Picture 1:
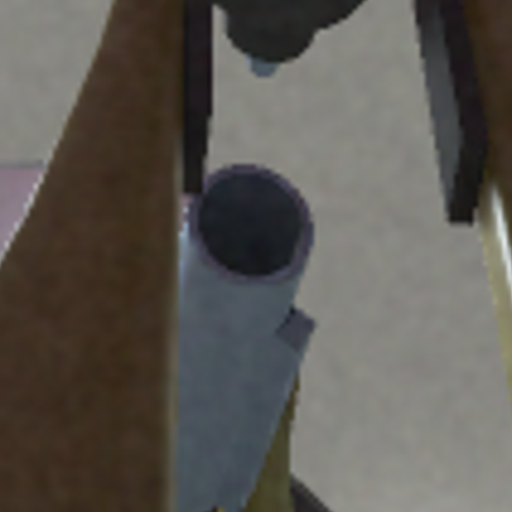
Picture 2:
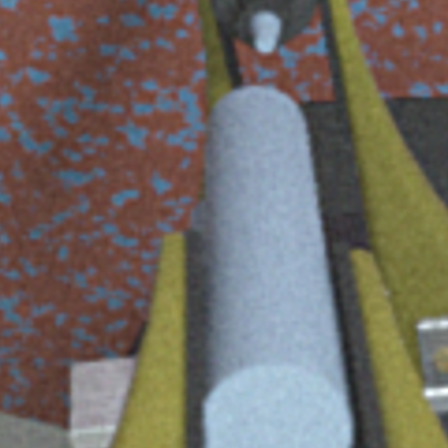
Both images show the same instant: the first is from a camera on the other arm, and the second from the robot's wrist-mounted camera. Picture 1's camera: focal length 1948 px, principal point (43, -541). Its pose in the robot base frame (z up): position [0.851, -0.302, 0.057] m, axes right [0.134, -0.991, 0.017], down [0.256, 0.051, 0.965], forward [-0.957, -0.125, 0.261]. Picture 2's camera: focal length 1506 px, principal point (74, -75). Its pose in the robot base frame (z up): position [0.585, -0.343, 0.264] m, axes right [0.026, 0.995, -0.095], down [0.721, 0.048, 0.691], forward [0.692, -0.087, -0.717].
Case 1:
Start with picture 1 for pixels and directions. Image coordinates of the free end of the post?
(262, 64)
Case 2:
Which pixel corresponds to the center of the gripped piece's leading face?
(250, 224)
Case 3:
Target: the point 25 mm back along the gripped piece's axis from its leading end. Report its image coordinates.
(215, 342)
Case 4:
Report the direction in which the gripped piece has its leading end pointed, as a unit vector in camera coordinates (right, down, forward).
[0.05, -0.71, -0.70]
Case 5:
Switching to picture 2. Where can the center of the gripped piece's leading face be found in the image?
(256, 132)
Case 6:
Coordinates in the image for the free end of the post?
(265, 44)
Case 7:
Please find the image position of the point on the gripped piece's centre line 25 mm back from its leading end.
(262, 235)
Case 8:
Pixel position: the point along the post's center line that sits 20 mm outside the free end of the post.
(269, 126)
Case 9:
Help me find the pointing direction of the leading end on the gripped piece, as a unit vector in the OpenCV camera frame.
[0.09, -0.24, 0.97]
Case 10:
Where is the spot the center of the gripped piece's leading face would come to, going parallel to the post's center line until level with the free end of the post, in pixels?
(253, 38)
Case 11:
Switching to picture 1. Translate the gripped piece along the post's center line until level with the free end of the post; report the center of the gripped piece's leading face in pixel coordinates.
(279, 55)
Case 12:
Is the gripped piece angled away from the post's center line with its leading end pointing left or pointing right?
right
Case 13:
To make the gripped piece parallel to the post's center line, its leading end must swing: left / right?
left
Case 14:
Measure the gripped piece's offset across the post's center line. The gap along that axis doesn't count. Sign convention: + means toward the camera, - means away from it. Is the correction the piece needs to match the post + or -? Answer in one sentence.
The correction is +.
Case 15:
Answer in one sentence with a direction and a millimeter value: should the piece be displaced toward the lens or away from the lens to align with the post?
It should be displaced 1.2 mm toward the lens.
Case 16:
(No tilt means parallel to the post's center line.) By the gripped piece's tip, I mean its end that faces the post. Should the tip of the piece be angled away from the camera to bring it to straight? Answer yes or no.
yes
